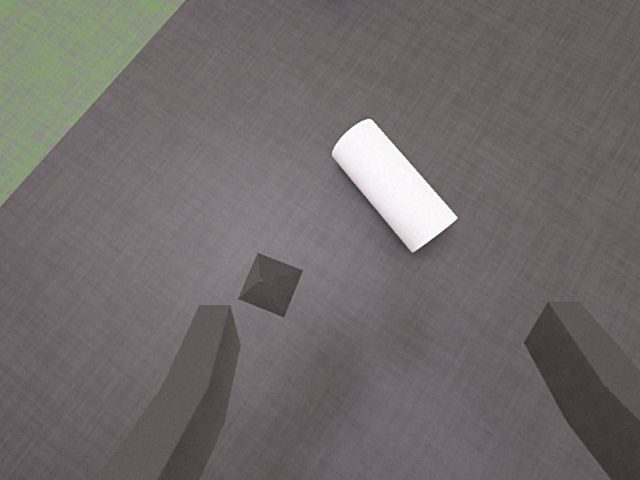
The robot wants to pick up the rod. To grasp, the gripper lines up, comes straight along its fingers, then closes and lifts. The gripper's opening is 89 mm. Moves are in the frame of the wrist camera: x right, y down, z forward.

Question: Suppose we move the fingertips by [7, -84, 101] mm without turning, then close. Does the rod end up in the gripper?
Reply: No.

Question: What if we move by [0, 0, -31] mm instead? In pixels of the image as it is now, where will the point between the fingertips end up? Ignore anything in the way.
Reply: [413, 361]

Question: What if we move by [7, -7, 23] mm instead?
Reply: [391, 290]

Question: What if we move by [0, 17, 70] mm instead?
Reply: [358, 324]
